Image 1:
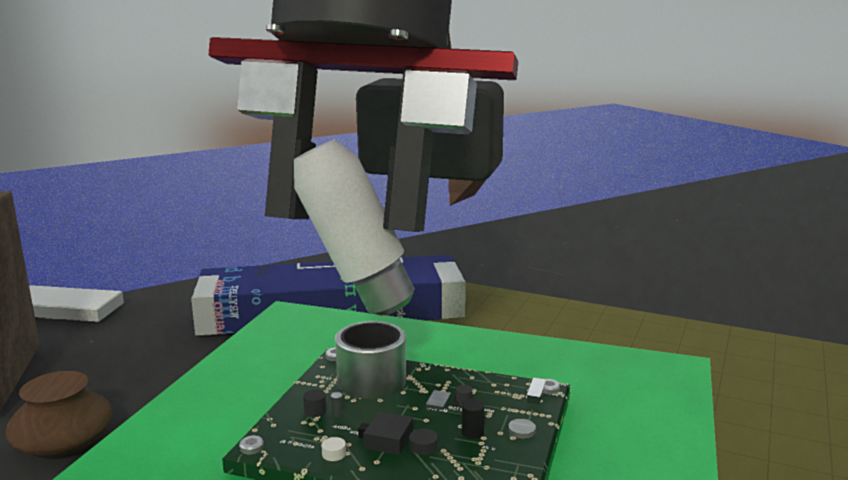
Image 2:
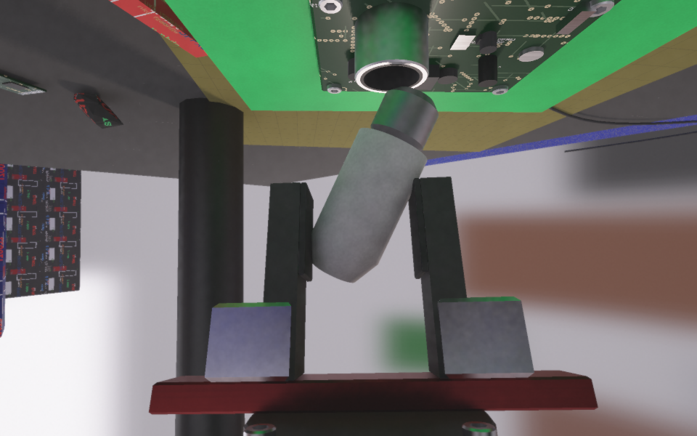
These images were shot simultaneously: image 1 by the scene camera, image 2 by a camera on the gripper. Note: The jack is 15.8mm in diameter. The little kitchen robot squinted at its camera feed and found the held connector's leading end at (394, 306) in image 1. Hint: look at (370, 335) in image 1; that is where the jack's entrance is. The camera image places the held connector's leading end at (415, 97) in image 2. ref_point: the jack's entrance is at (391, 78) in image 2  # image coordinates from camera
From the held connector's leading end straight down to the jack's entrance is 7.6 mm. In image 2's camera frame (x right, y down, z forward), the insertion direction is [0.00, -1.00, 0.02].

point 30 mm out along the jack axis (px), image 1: (367, 238)
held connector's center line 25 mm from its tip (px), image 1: (356, 231)
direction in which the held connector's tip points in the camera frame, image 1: [0.43, 0.88, 0.22]
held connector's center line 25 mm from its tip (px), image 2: (375, 183)
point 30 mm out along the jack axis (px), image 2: (391, 184)
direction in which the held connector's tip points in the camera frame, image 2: [0.42, -0.90, -0.03]
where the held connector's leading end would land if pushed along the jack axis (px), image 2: (415, 69)
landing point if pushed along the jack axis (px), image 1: (394, 329)

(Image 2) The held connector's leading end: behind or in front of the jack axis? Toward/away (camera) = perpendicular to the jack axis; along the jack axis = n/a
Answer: in front

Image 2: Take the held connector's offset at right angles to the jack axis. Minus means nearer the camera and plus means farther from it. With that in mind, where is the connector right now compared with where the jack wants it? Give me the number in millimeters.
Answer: -5 mm

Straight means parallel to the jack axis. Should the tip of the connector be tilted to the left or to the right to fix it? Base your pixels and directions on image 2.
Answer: The tip should be tilted to the left.

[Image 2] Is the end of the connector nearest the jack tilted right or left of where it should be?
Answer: right

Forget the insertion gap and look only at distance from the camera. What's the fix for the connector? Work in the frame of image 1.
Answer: Move it toward the camera.

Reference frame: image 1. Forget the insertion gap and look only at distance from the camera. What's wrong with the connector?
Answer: Too far from the camera.
